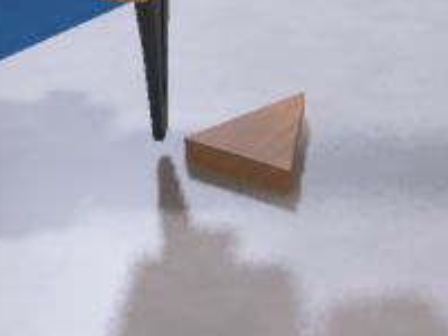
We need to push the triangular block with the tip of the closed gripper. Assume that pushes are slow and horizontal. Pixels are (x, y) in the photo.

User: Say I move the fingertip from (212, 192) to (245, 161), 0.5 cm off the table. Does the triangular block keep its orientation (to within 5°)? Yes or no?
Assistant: Yes
